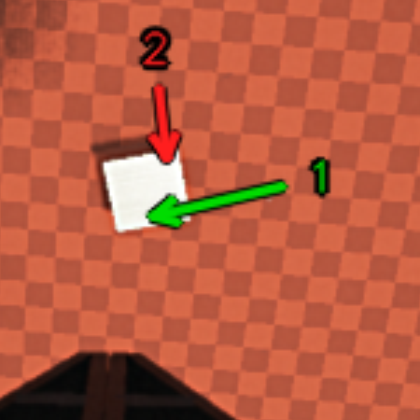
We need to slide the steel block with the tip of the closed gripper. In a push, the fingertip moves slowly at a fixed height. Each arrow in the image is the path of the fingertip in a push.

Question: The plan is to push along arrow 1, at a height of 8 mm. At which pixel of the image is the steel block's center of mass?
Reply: (146, 183)

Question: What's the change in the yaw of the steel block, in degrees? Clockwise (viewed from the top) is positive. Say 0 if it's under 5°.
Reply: 34
